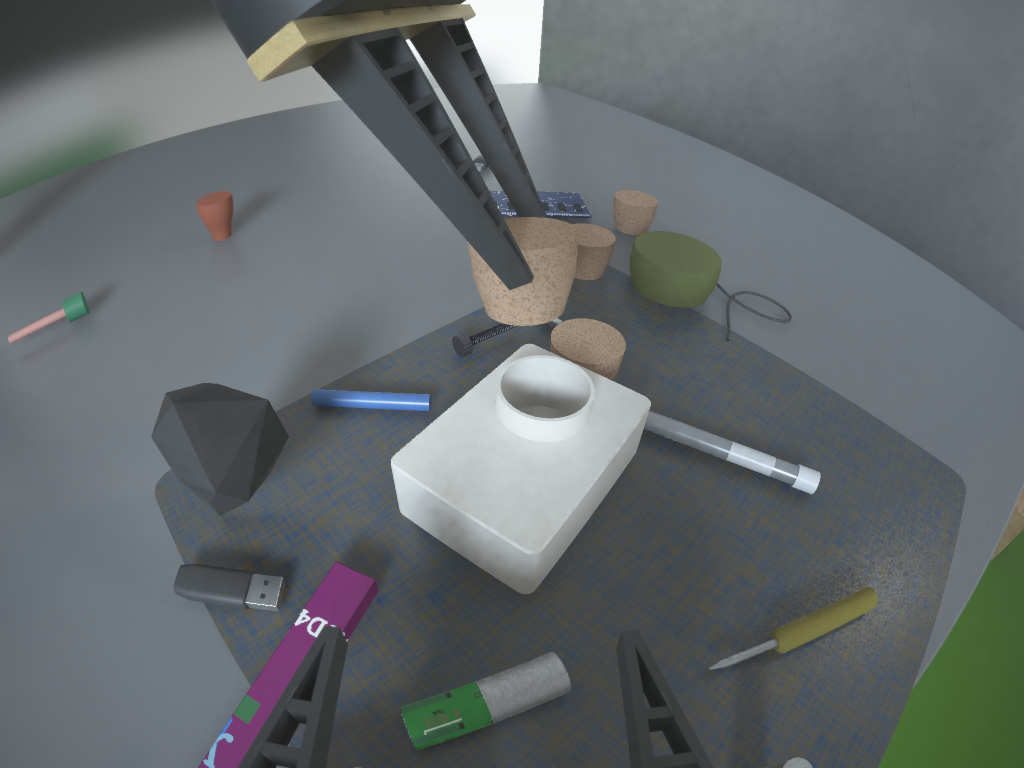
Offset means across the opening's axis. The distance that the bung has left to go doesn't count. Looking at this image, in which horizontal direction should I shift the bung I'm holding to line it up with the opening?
To the right.
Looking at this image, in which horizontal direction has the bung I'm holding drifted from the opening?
To the left.
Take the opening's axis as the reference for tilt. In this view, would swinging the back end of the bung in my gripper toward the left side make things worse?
Yes
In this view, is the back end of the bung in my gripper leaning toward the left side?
Yes
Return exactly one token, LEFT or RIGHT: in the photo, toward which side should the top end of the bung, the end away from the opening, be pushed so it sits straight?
RIGHT
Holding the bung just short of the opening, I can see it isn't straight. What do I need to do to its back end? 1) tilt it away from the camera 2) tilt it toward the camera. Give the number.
2
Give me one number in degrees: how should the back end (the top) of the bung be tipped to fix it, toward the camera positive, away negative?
+7°
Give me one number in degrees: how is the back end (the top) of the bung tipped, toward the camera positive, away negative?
-7°
